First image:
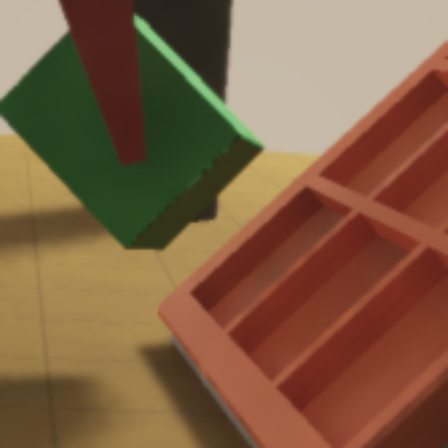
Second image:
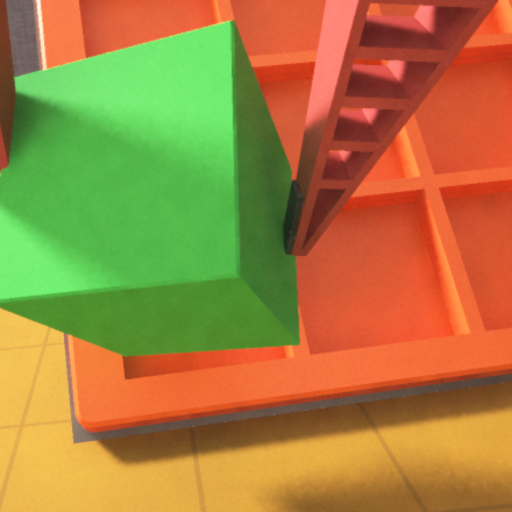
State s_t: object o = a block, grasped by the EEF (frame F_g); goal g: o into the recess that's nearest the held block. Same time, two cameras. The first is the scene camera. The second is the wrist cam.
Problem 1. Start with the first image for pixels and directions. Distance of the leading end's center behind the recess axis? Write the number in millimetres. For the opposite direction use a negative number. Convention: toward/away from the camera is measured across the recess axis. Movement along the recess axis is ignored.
-0.3
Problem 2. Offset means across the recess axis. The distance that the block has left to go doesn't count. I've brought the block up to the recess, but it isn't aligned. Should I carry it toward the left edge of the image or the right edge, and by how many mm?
The right edge, 3.8 mm
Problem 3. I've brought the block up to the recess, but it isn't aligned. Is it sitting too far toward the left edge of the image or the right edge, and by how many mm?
The left edge, 3.8 mm
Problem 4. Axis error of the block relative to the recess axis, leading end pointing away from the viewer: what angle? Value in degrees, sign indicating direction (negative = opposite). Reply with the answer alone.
-23
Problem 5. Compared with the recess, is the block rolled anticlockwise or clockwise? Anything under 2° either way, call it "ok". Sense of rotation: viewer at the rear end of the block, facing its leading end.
clockwise
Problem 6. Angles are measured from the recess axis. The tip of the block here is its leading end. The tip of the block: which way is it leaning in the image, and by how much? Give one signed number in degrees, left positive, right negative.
-2°
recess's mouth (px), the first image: (267, 253)
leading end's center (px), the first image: (199, 196)
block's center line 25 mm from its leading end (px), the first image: (142, 136)
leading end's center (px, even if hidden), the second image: (207, 264)
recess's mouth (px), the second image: (197, 288)
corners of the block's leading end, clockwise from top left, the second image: (131, 198), (290, 172), (298, 343), (127, 354)
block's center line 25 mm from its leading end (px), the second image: (173, 230)
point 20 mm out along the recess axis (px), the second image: (202, 262)
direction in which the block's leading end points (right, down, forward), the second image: [0.35, 0.23, 0.91]
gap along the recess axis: 26.8 mm
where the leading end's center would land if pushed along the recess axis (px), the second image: (199, 300)
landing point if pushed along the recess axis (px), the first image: (257, 261)
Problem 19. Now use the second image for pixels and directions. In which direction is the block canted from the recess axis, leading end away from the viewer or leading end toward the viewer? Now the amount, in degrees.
10° away
